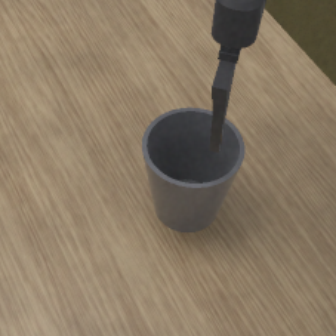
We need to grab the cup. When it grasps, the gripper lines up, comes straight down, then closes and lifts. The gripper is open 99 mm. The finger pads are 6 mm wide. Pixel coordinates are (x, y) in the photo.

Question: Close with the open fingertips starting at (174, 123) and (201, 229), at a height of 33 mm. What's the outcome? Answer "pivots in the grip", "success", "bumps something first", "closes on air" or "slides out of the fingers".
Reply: success
